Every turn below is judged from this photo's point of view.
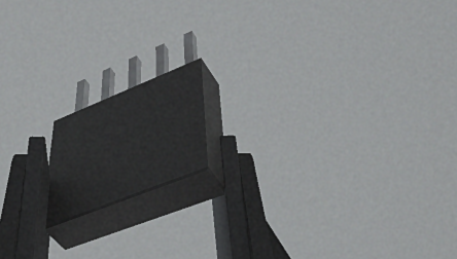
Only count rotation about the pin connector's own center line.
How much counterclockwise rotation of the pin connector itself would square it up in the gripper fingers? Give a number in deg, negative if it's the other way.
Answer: -30.1
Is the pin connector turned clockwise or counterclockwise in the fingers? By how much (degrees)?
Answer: Counterclockwise, 30.1°
